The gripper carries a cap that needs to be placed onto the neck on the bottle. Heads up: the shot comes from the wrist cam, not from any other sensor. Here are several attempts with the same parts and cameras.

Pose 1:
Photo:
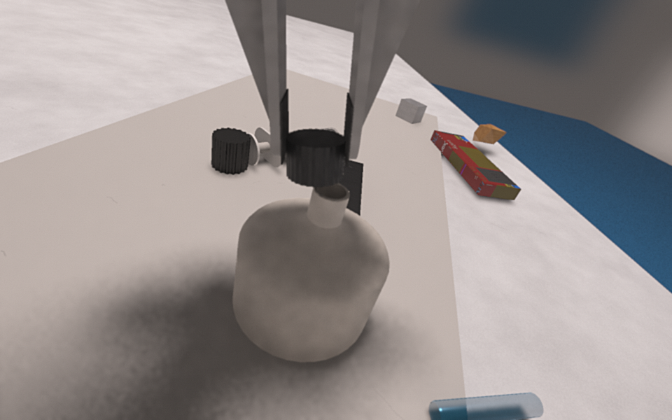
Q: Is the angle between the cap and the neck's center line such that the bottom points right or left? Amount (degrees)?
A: Right, 10°

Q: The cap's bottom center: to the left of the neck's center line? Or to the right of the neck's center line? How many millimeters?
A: Left, 7.3 mm

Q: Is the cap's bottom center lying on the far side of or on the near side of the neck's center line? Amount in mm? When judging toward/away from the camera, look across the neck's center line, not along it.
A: Far side, 1.6 mm

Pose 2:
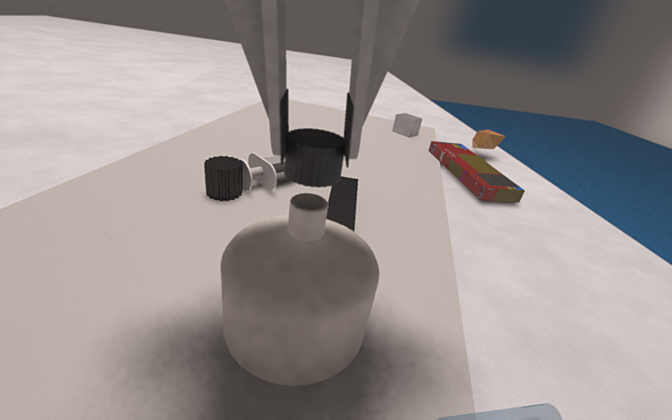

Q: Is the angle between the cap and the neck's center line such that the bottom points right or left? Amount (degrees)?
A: 0°

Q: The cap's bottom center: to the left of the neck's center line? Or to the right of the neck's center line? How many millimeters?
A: Right, 0.1 mm

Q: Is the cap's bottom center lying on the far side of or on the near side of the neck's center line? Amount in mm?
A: Far side, 5.5 mm

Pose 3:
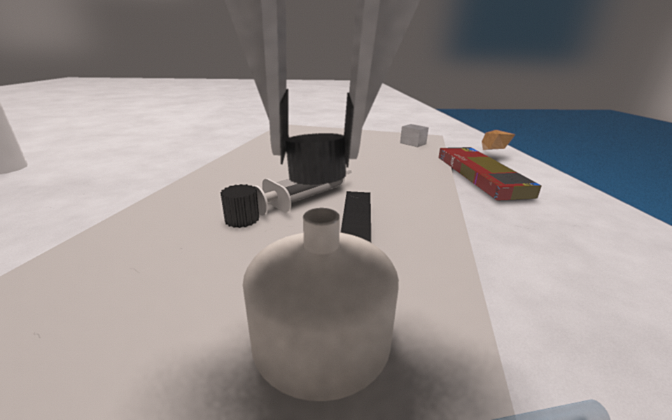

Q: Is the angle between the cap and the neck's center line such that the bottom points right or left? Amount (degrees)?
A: Right, 4°

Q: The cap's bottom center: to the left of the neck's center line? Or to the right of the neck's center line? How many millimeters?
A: Left, 1.3 mm

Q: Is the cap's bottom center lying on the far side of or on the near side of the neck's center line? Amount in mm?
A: Far side, 2.7 mm

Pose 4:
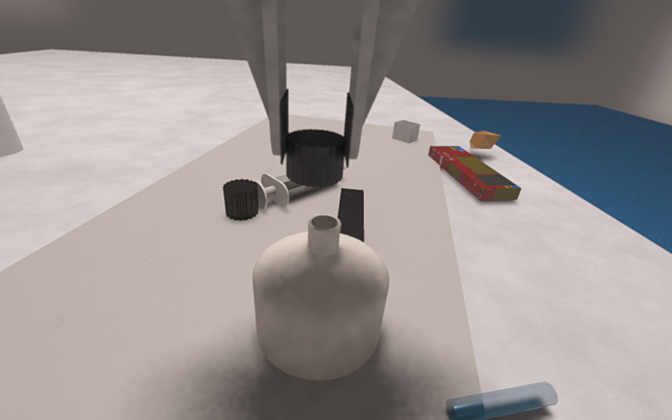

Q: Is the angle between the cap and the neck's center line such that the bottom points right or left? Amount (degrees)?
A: 0°

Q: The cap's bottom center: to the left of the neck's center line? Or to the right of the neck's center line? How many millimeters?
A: Left, 4.7 mm

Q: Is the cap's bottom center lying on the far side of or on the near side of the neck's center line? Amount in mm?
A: Near side, 8.0 mm

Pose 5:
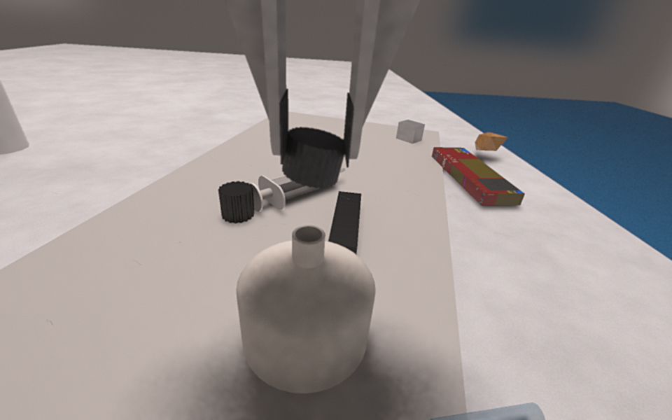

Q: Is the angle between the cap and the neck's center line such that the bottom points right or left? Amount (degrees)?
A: Left, 10°

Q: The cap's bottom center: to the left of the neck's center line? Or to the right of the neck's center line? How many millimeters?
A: Left, 0.2 mm

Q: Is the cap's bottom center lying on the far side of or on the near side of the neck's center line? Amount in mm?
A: Near side, 2.9 mm

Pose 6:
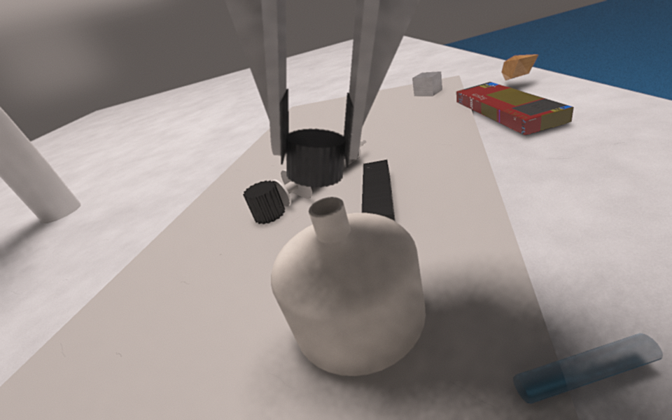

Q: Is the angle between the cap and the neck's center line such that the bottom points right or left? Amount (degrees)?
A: Left, 17°

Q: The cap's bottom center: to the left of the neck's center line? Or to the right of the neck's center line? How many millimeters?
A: Left, 0.4 mm

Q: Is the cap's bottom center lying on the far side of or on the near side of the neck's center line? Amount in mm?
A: Far side, 1.8 mm

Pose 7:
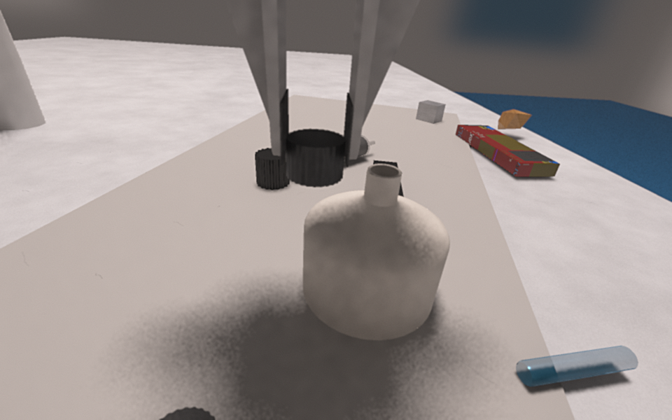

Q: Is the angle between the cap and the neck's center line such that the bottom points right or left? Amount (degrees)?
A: 0°

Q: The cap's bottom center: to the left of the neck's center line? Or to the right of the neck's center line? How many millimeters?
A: Left, 25.8 mm

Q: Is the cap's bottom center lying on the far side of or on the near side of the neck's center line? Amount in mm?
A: Near side, 11.9 mm

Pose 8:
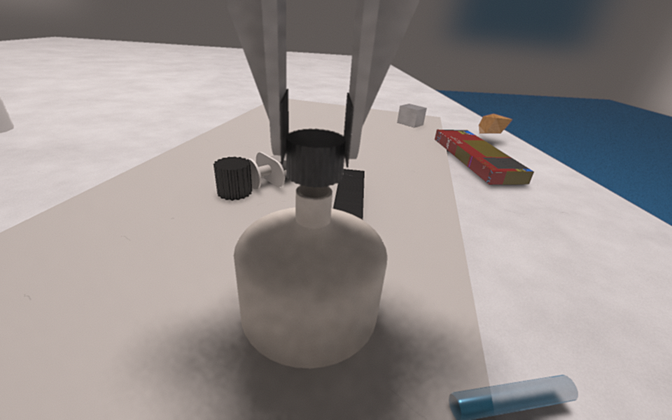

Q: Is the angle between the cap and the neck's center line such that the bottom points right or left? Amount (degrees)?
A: 0°

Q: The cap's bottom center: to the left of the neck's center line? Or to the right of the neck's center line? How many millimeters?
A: 0.0 mm

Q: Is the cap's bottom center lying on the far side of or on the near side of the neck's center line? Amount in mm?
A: 0.0 mm
